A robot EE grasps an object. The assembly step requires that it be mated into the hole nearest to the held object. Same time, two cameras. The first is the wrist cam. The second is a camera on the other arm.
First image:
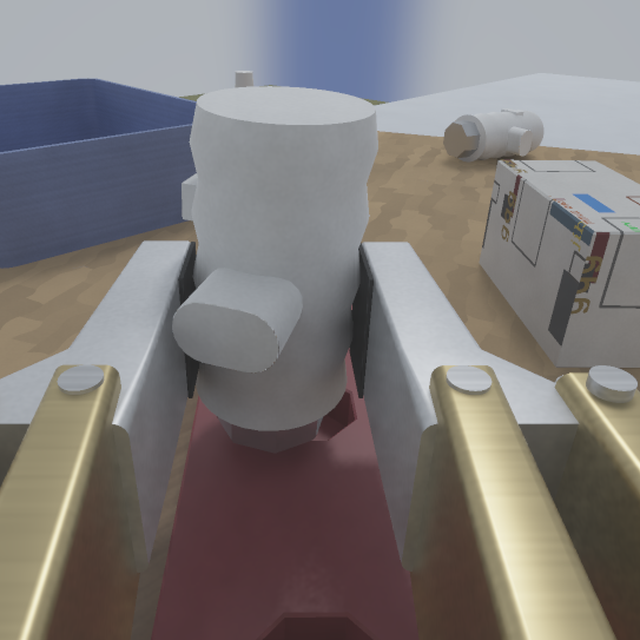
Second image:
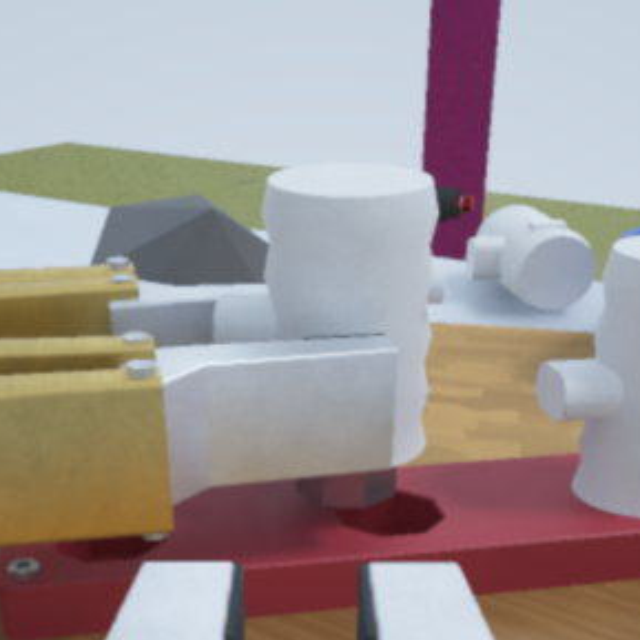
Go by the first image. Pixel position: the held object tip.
(270, 414)

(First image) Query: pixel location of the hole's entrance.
(303, 404)

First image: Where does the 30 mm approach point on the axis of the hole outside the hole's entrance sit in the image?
(306, 279)

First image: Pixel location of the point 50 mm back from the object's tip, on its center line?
(283, 170)

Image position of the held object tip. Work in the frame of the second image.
(346, 485)

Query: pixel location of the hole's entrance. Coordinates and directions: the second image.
(389, 511)

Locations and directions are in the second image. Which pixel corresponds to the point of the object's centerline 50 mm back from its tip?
(349, 239)

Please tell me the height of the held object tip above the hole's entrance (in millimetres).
3.5 mm

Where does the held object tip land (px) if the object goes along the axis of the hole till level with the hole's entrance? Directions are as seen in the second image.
(346, 500)

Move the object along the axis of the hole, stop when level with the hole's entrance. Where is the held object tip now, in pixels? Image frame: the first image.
(270, 428)

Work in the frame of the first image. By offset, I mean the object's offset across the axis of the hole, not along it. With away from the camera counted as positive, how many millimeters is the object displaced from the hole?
-7.7 mm

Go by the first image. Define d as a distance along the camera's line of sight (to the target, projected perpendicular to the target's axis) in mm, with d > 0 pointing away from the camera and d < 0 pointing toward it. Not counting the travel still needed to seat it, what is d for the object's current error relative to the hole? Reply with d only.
-7.7

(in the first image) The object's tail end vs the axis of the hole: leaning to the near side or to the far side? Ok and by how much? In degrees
Near side, 1°

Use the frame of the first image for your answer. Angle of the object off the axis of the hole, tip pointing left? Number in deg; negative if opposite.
3

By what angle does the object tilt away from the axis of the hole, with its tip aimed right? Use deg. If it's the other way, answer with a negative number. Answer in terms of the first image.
-3
